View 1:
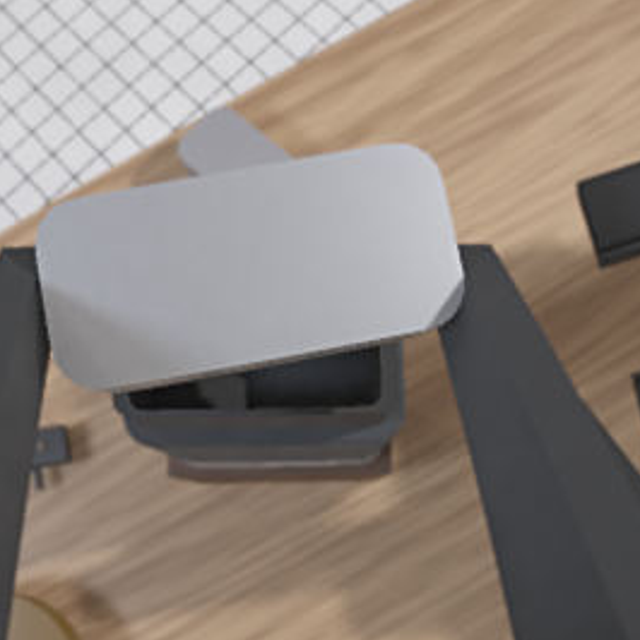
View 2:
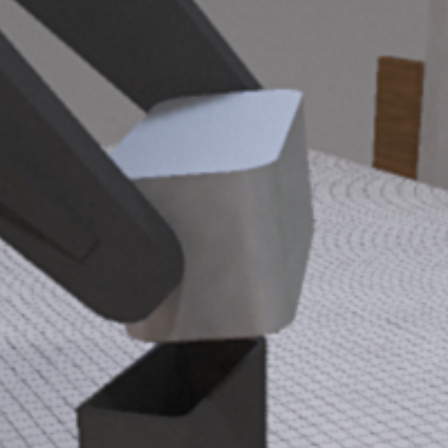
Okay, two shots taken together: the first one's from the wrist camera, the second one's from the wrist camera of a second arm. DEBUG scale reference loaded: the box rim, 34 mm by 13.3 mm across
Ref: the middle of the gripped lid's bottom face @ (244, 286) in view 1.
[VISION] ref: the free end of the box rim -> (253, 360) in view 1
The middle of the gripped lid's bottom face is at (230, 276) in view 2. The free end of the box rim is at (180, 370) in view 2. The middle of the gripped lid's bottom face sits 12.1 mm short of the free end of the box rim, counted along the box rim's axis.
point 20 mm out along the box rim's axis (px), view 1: (240, 330)
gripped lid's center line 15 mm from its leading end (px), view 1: (250, 266)
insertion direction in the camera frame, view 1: [0.11, 0.27, 0.96]
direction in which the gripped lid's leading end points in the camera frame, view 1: [0.00, 0.17, 0.99]
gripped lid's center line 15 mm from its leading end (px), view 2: (211, 143)
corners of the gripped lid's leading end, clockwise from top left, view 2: (182, 231), (317, 221), (292, 335), (117, 346)
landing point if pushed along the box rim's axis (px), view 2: (230, 375)
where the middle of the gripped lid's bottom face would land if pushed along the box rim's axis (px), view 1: (251, 308)
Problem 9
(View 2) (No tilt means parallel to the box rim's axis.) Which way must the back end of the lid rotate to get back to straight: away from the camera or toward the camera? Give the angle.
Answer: Away from the camera, 4°
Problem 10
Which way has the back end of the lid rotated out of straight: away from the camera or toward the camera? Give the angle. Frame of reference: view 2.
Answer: Toward the camera, 4°
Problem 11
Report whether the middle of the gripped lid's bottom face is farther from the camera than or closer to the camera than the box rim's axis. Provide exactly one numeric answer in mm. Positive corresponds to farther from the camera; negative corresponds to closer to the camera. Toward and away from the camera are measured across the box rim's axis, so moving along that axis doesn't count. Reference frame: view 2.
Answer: -1.9
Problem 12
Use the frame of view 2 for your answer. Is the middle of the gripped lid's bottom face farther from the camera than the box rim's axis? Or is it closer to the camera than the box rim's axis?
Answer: closer
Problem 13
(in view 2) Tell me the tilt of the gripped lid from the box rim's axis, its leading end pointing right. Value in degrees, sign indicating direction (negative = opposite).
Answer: 7
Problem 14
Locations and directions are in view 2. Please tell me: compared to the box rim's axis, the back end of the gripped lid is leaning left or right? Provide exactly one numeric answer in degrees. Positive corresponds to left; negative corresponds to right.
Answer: 7
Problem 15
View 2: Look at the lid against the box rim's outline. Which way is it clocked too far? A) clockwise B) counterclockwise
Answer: B
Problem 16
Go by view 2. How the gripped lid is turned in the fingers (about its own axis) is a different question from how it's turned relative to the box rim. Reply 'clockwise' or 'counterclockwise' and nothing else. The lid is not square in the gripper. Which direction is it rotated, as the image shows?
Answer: counterclockwise
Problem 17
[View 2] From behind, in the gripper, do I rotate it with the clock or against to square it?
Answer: with
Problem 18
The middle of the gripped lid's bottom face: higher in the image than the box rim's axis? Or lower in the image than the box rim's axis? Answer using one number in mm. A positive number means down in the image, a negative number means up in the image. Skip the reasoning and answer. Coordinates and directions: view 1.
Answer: -6.3
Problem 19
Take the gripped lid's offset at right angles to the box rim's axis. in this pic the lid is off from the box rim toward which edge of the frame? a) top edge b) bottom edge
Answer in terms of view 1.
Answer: a
